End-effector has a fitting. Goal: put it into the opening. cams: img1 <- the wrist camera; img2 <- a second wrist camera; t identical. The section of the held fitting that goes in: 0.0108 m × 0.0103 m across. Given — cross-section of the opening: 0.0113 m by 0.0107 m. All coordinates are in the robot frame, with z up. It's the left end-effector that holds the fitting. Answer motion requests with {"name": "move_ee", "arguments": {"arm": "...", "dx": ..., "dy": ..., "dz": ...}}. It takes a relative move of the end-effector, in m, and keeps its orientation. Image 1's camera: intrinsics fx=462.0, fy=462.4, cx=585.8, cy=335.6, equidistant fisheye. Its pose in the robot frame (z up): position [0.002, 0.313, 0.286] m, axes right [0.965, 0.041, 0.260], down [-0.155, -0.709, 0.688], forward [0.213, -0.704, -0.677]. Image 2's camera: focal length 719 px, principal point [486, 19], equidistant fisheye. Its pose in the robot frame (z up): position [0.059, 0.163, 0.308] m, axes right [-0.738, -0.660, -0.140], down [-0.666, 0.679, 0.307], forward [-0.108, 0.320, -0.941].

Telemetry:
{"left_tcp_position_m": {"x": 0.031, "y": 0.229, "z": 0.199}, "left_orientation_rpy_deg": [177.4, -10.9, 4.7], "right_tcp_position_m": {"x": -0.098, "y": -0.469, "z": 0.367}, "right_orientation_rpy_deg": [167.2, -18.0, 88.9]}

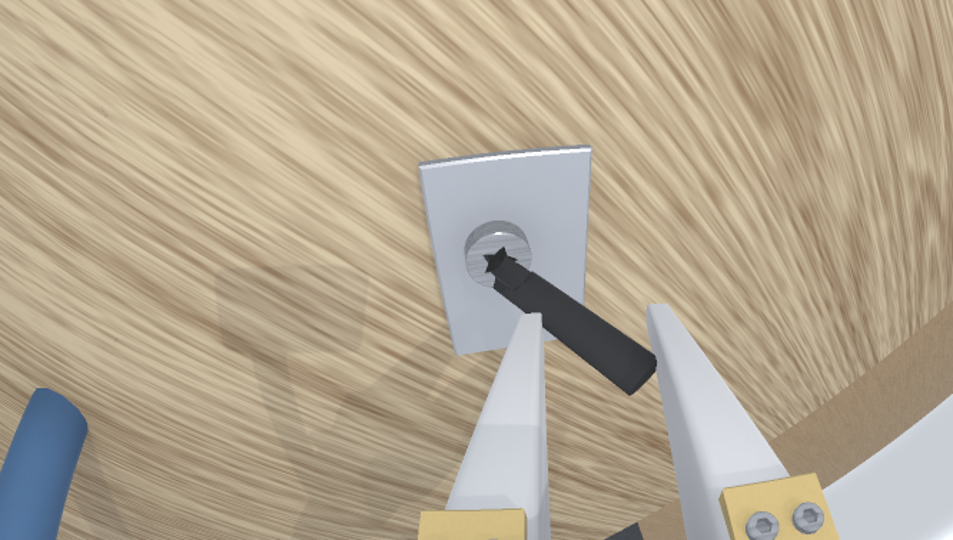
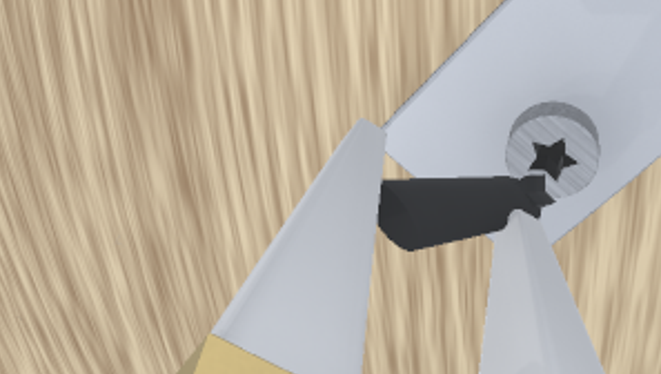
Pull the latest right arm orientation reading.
[167.2, -18.0, 88.9]
